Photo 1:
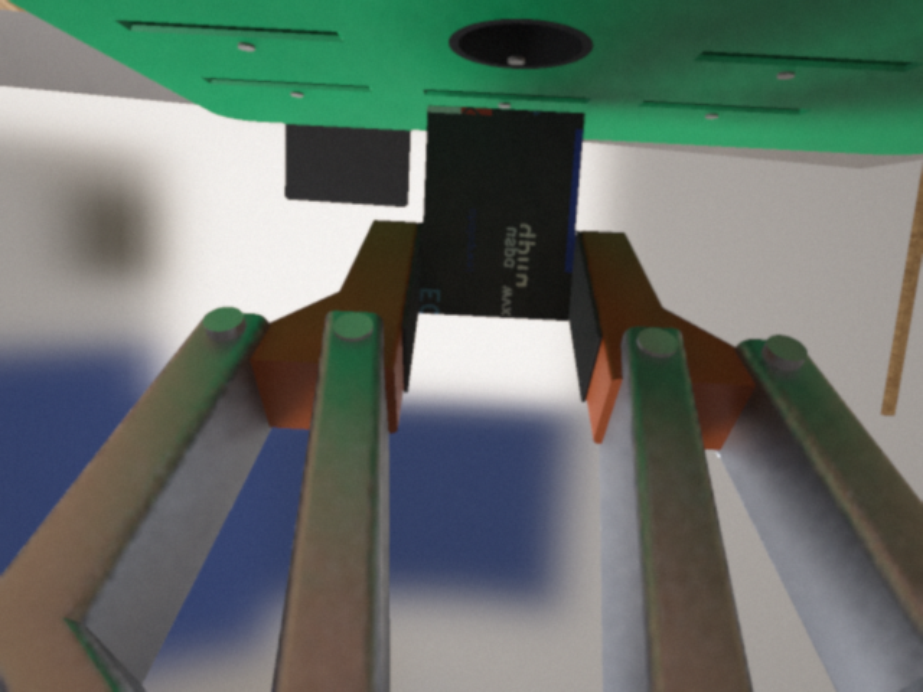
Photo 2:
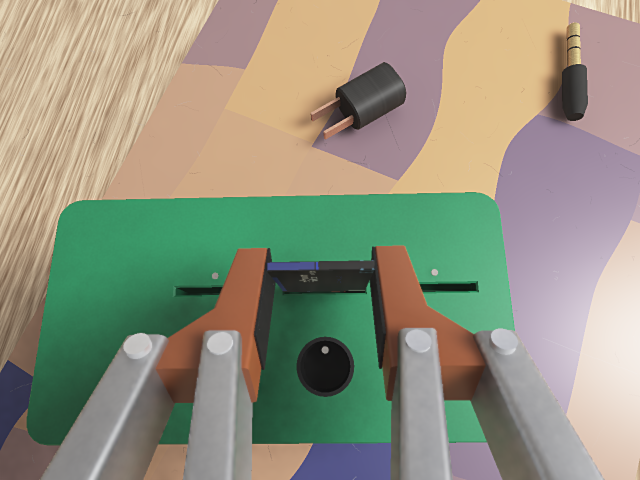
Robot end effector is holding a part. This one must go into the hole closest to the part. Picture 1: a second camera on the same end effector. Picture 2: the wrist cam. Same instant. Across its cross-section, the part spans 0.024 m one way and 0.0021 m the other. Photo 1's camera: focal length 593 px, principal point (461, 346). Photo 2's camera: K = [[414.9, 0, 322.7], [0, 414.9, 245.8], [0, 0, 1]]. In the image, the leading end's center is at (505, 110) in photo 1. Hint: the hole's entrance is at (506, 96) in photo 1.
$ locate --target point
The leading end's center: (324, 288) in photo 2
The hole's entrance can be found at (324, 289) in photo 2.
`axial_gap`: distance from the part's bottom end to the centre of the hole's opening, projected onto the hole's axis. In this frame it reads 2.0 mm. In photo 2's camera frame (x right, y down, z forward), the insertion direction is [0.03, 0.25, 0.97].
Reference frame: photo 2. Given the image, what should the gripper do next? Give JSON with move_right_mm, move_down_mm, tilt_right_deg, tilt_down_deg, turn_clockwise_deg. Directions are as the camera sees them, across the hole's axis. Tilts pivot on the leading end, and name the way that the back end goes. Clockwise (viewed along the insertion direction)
{"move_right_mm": 0.0, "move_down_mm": 0.0, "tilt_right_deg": 0, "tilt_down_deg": 0, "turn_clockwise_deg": 0}
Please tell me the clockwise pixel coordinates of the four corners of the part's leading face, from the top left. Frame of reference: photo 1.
(427, 104), (585, 112), (582, 115), (428, 107)
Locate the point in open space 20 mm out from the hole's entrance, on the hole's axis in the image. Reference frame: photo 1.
(498, 229)
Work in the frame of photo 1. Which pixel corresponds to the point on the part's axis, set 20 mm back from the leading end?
(498, 242)
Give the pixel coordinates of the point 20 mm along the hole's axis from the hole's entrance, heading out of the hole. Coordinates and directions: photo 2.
(322, 277)
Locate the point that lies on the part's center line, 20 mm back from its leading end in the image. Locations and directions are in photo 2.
(322, 275)
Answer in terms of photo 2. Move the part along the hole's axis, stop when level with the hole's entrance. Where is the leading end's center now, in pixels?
(324, 289)
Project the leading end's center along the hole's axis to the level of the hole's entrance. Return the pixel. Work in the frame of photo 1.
(506, 96)
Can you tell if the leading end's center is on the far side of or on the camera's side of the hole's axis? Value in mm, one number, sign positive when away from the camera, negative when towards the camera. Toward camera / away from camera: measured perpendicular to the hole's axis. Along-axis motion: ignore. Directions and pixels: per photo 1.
0.0
